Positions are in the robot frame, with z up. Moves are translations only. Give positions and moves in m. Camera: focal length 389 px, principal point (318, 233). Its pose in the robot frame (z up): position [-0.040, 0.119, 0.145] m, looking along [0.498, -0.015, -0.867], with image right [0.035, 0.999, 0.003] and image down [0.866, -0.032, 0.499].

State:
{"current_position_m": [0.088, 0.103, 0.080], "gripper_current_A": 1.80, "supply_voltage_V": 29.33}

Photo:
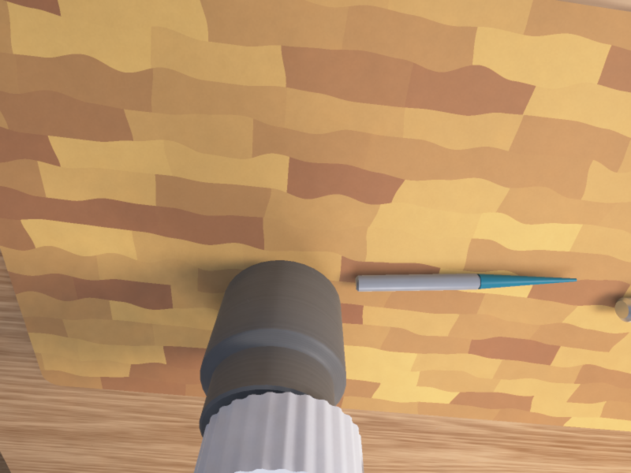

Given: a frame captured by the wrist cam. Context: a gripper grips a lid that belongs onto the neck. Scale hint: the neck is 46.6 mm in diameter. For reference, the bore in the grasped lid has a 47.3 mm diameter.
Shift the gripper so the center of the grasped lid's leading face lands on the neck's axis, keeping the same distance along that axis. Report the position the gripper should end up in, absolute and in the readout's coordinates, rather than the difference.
[0.084, 0.098, 0.080]

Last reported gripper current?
1.80 A
